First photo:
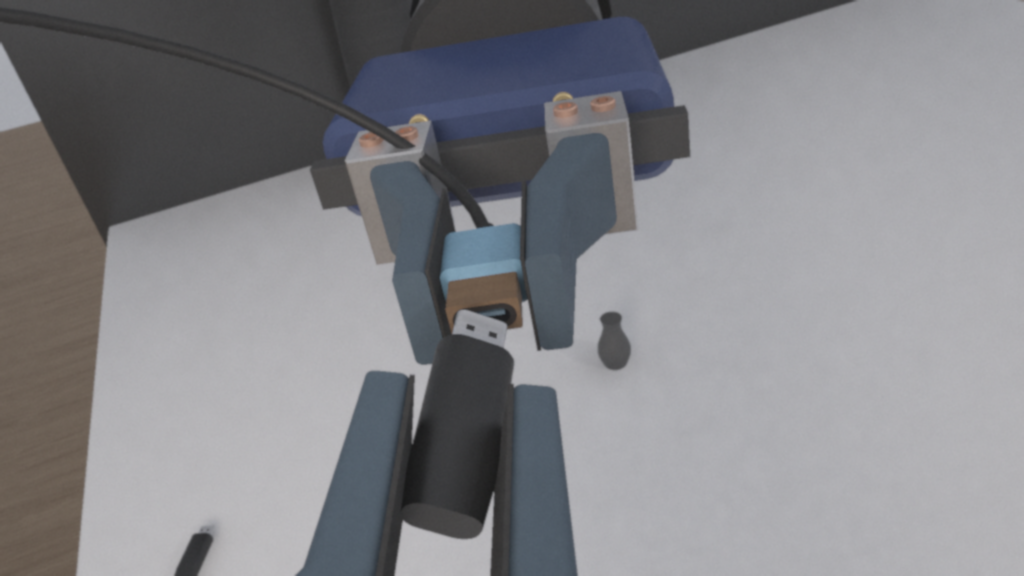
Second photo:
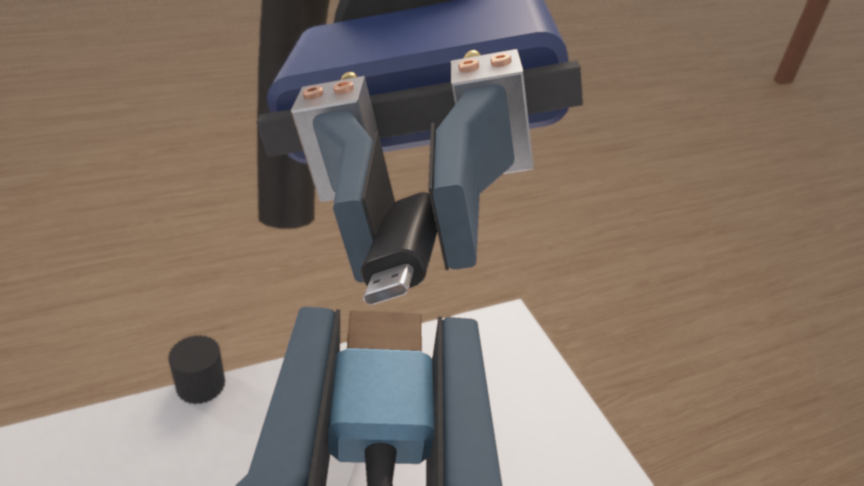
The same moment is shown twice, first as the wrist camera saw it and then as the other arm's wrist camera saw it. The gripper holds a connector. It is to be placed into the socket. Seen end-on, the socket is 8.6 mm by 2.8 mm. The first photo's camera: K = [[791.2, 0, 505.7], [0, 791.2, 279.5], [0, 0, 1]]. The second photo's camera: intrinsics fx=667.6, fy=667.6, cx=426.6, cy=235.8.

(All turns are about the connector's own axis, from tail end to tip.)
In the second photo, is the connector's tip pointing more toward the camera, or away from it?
Toward
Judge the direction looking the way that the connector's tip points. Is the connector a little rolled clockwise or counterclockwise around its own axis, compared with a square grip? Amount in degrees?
Clockwise, 14°
